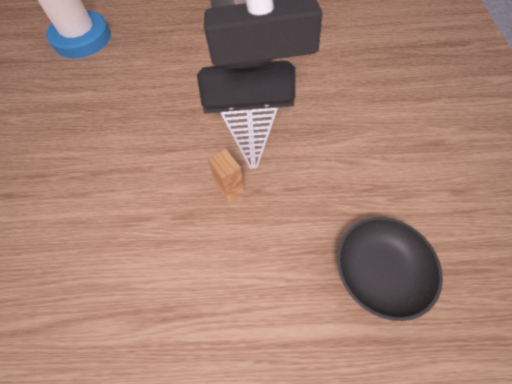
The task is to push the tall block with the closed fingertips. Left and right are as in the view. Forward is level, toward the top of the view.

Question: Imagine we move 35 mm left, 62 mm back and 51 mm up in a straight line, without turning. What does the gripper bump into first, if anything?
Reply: The tall block
